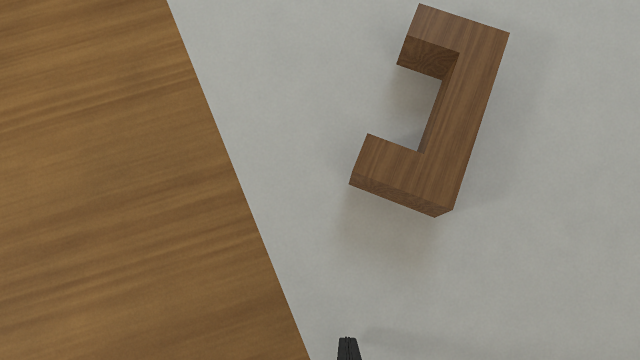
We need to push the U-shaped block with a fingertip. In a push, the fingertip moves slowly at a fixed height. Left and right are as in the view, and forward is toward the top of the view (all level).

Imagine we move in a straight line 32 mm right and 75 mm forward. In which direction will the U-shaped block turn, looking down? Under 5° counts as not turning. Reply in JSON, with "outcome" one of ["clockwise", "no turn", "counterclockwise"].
{"outcome": "no turn"}

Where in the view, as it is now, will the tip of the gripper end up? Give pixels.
(410, 177)

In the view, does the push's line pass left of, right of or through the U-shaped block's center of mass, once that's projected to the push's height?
Through it

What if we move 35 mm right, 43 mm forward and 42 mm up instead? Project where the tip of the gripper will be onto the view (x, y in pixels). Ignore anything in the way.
(452, 236)
